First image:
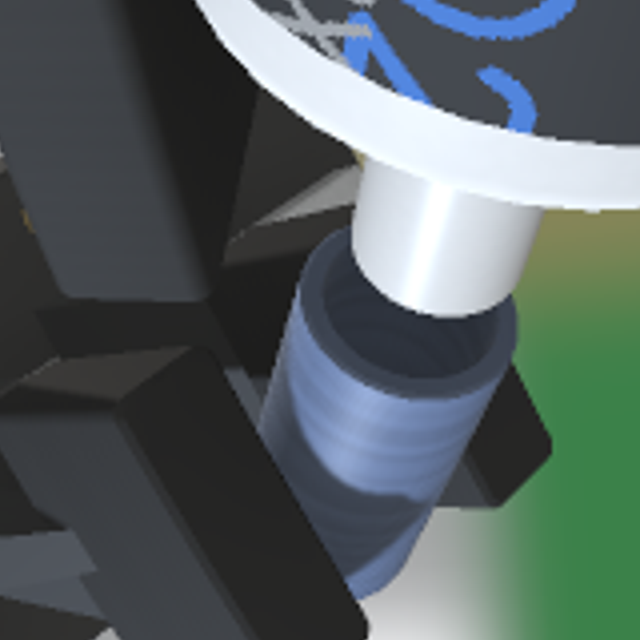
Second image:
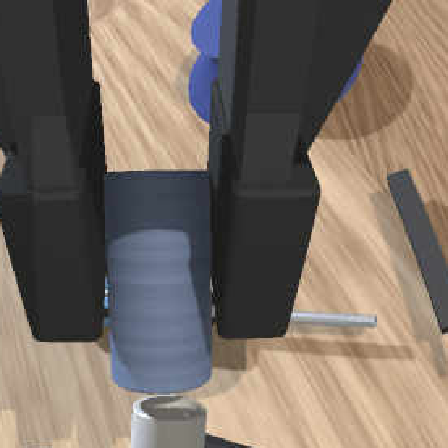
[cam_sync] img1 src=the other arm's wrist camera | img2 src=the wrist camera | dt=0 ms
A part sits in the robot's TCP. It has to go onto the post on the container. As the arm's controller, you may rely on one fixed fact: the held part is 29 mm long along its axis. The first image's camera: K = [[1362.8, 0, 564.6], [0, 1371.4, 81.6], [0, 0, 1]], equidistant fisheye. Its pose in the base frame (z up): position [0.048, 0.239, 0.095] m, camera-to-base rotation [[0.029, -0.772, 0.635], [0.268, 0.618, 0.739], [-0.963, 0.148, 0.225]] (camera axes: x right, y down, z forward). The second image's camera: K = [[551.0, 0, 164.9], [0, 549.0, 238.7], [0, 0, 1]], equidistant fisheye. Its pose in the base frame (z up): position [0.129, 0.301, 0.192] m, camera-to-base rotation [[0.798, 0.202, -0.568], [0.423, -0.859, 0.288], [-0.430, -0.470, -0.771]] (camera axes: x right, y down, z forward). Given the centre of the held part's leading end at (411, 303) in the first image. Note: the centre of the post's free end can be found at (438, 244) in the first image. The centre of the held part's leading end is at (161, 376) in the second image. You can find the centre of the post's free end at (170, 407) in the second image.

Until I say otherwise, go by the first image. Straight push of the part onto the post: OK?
Not yet. Swing the part's tail end 4 deg to the right and 4 deg further from the camera, pivoting on its leading end. Shift the part 0.6 mm to the right and 1.4 mm further from the camera. Then push it straight on.
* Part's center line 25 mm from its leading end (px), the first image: (333, 499)
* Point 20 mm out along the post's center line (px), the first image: (390, 414)
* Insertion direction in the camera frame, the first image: [0.24, -0.69, -0.68]
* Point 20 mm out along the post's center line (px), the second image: (180, 269)
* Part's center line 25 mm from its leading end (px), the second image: (157, 198)
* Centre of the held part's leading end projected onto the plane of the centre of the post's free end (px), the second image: (159, 406)
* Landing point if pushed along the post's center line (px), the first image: (423, 259)

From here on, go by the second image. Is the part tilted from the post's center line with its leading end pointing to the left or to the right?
Right

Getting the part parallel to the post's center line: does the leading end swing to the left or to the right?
Left
